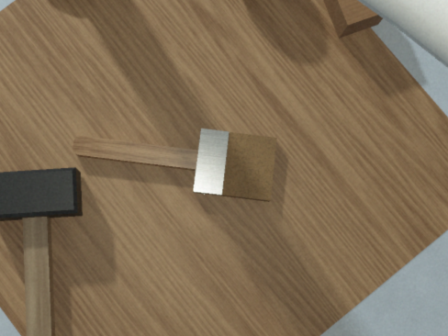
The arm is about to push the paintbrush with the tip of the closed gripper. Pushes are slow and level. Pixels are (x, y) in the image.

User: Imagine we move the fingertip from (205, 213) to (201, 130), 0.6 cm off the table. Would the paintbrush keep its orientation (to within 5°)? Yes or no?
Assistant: No
